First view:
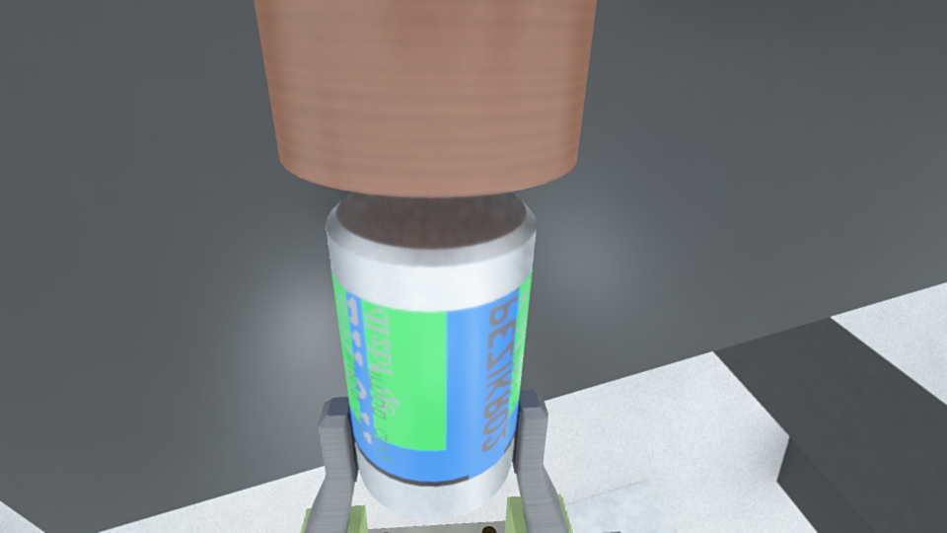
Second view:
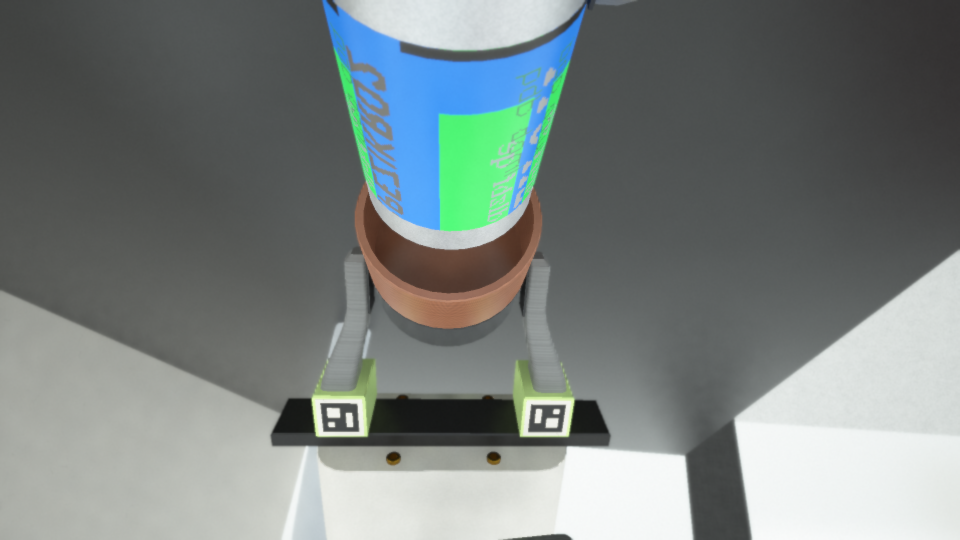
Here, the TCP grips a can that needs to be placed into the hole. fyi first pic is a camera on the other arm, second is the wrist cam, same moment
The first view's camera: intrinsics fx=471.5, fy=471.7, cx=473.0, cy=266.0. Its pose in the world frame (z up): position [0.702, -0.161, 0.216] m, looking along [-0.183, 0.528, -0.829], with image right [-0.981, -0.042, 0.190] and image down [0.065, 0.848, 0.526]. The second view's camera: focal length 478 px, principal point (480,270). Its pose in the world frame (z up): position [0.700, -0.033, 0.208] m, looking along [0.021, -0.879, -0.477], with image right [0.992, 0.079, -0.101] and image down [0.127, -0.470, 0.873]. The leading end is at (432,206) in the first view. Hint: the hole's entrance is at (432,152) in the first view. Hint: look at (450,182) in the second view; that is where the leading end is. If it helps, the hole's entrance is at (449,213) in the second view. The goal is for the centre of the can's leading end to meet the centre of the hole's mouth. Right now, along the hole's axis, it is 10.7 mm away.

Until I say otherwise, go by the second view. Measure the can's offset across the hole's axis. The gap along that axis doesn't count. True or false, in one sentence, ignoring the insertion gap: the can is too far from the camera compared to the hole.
True, it is too far from the camera.
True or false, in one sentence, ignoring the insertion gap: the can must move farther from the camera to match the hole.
False, it must not move farther from the camera.
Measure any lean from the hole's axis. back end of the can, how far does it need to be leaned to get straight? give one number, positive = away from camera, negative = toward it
-2°
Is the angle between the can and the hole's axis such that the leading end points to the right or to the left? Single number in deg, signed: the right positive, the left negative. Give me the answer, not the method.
0
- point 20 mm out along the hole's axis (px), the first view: (433,257)
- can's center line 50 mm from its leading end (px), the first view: (435,403)
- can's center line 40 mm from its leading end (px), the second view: (454,38)
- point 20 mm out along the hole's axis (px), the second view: (450,168)
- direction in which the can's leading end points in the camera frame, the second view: [-0.07, 0.43, 0.90]
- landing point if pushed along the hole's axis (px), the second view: (449,205)
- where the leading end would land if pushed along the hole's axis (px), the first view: (432,148)
